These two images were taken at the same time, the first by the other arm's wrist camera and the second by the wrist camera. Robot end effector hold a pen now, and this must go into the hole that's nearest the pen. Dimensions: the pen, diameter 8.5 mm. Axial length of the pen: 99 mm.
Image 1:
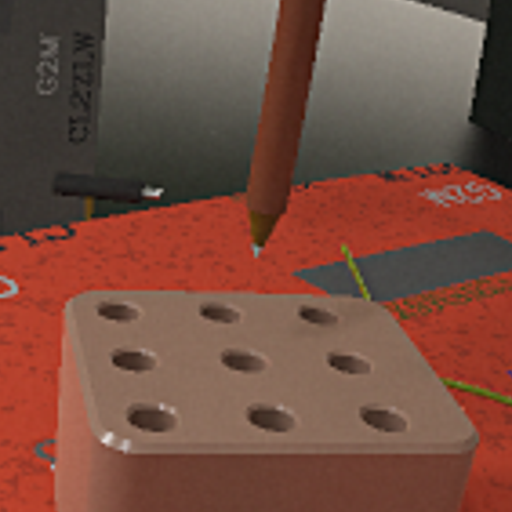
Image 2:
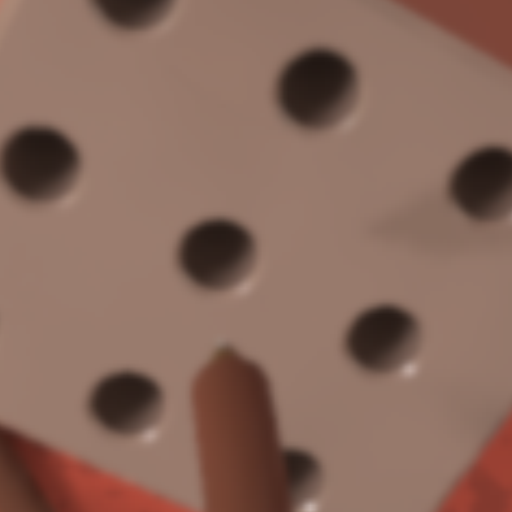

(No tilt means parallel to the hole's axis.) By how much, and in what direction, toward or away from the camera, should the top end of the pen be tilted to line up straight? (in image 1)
3° toward the camera
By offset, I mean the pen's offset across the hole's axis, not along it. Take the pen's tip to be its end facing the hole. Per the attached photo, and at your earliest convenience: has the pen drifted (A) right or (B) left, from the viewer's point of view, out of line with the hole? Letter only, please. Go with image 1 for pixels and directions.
B
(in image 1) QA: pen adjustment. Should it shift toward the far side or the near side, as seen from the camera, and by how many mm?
Near side, 1.2 mm
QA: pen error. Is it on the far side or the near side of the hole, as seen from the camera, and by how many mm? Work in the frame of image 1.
Far side, 1.2 mm
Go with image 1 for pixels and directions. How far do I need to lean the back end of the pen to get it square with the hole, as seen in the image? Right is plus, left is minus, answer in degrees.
-3°
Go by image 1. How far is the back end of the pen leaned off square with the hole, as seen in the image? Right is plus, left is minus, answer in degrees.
3°
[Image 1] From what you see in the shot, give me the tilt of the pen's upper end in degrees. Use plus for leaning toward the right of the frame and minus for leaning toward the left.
3°
